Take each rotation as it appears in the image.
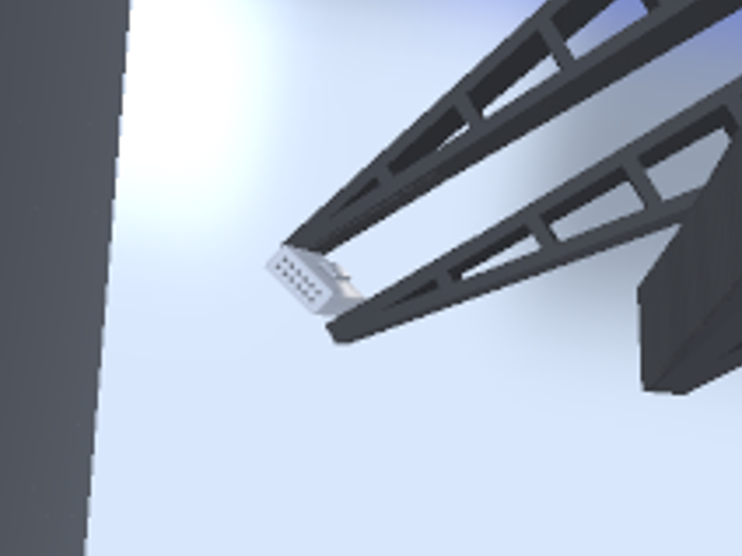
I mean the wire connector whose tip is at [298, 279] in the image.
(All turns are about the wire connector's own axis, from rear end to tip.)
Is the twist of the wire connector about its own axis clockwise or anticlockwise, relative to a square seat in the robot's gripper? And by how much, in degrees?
16° anticlockwise
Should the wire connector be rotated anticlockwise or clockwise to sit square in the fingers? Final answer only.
clockwise
